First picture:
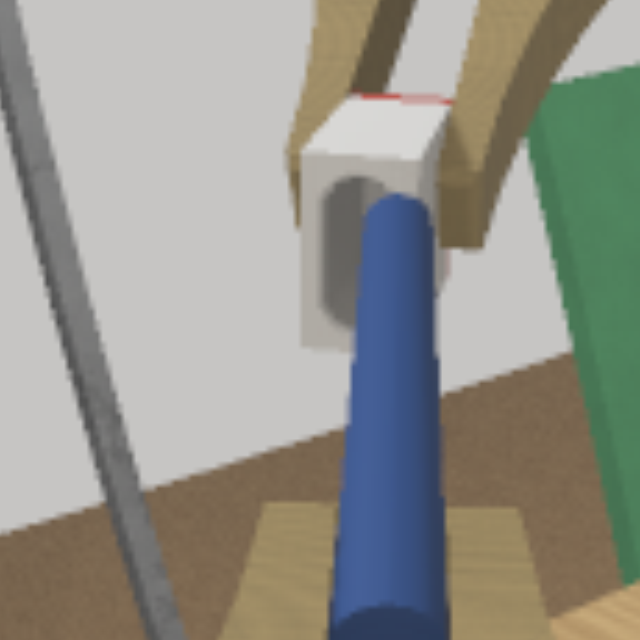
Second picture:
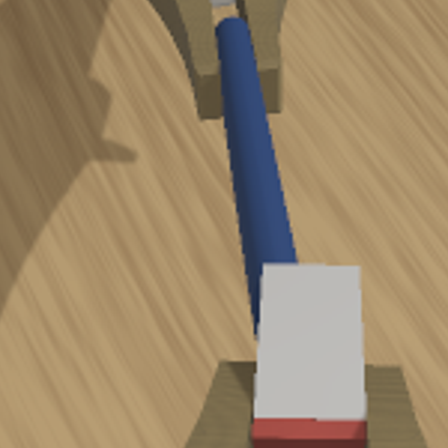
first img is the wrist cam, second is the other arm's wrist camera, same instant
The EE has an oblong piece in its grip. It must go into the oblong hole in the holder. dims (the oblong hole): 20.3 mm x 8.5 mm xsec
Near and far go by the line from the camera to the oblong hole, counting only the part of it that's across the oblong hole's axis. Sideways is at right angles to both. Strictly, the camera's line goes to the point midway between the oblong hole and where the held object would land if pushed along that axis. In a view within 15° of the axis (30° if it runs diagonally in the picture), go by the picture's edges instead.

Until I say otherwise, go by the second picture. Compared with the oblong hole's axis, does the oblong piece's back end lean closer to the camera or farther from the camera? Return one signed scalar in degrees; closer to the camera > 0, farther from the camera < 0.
-1
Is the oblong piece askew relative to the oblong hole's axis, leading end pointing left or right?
Right
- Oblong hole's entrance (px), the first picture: (358, 257)
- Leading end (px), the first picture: (397, 271)
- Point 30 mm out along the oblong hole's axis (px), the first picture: (295, 364)
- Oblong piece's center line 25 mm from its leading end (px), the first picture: (395, 366)
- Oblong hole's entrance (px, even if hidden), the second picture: (309, 315)
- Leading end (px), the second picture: (278, 313)
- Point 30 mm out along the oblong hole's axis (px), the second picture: (310, 186)
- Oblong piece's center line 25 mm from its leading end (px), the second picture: (259, 207)
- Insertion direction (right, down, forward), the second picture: [-0.02, 0.72, -0.69]
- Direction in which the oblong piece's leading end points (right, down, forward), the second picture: [0.16, 0.70, -0.69]
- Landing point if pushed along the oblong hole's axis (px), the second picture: (278, 318)
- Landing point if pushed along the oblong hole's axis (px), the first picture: (398, 268)
